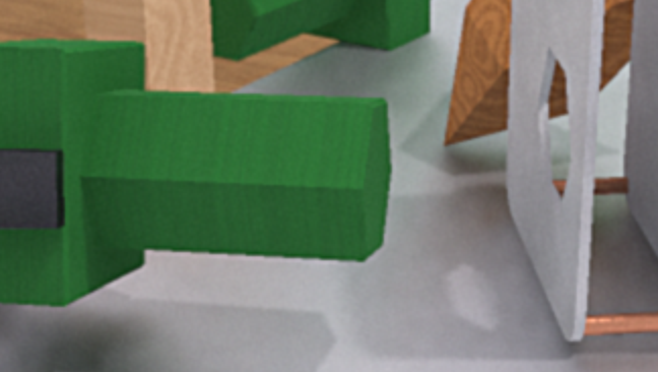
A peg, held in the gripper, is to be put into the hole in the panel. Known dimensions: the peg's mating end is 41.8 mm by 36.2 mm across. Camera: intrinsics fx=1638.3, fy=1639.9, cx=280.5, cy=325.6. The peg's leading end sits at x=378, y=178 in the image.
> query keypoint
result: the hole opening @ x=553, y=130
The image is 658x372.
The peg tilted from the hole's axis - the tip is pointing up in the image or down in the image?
Down
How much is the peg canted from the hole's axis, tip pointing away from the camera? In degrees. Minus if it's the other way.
-15
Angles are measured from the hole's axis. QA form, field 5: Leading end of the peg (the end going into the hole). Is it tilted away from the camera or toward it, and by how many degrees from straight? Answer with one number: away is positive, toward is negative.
-15°
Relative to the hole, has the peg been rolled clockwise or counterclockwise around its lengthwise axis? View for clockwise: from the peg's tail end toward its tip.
Counterclockwise
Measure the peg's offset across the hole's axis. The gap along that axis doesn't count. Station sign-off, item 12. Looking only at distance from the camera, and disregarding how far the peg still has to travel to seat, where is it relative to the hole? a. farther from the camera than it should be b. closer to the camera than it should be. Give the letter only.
b
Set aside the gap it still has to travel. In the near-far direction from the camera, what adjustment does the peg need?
Move it farther from the camera.
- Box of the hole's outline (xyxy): [538, 49, 570, 210]
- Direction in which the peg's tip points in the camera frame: [0.97, 0.06, -0.22]
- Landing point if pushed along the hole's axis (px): x=573, y=169
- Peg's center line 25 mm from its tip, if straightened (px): x=271, y=184
